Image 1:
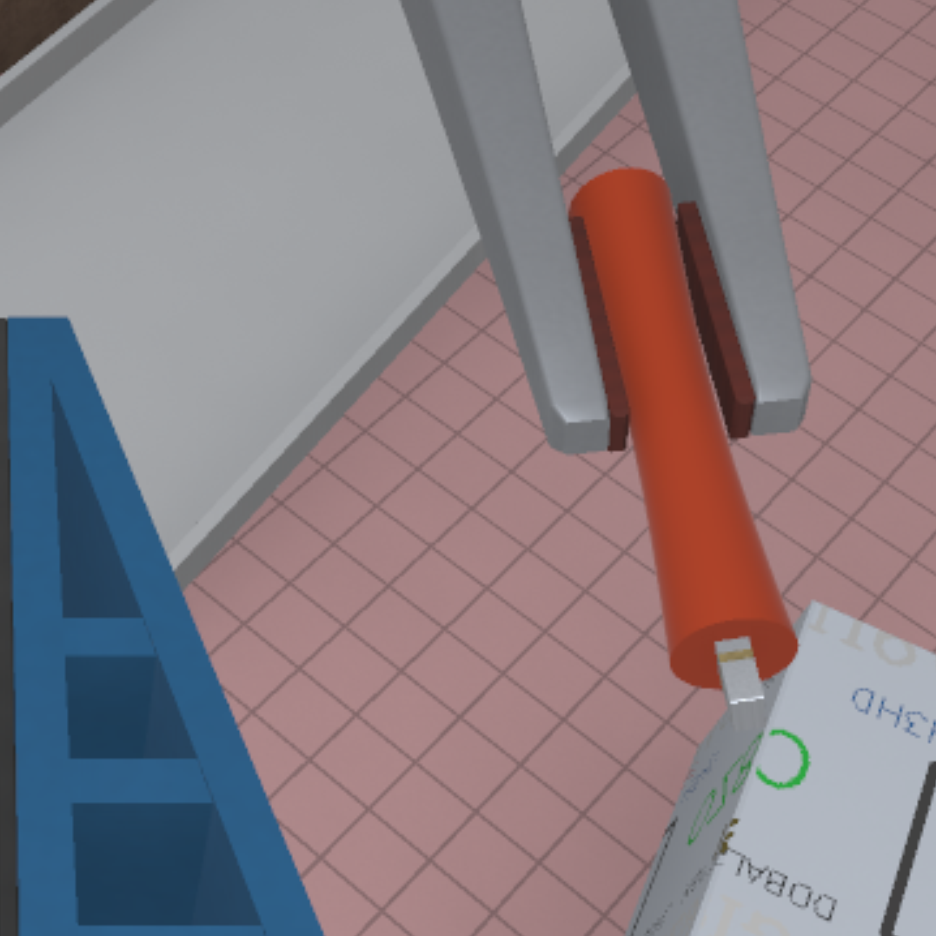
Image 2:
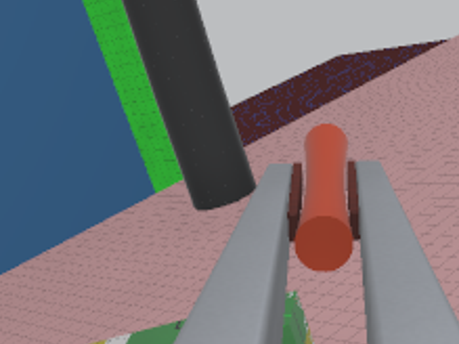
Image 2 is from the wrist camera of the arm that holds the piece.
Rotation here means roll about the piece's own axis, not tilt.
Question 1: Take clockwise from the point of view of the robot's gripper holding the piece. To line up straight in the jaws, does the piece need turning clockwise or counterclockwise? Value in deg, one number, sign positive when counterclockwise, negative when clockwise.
9
